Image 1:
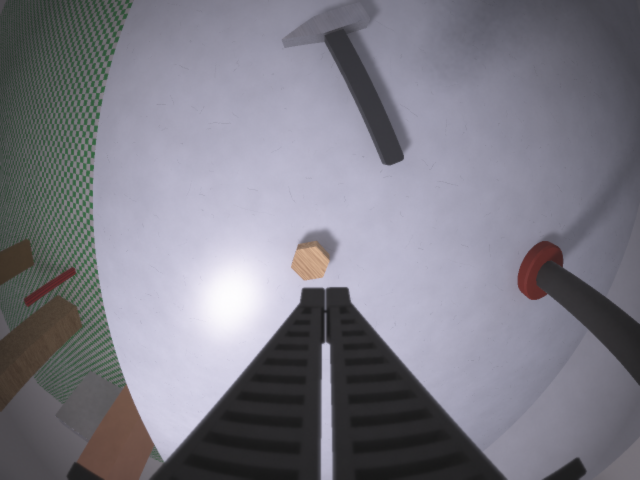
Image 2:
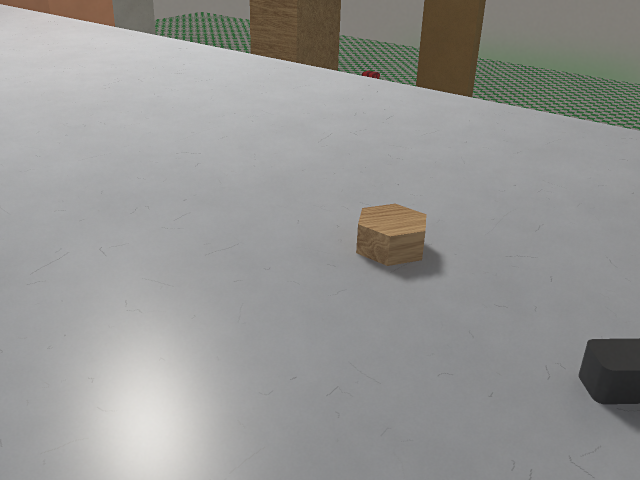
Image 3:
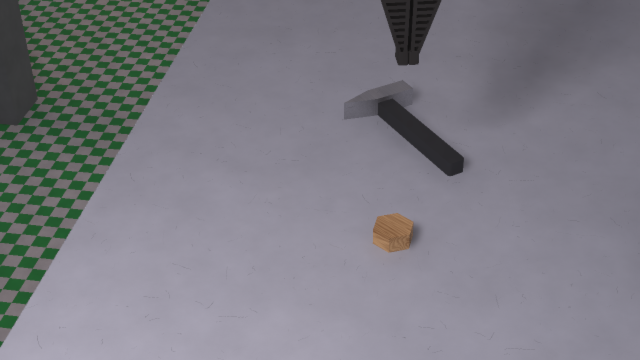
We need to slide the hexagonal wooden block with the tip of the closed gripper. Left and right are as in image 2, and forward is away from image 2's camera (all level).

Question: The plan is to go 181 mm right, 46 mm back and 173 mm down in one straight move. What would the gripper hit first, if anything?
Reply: The hammer
